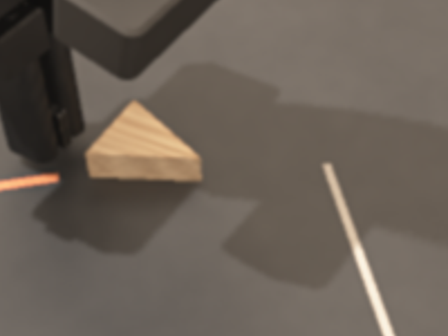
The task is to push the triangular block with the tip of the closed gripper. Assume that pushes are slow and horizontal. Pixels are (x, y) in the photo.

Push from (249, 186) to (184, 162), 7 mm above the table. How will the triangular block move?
It slides along with almost no turn.

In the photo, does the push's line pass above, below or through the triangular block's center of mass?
Through it

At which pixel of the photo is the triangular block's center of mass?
(141, 147)

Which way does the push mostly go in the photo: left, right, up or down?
left
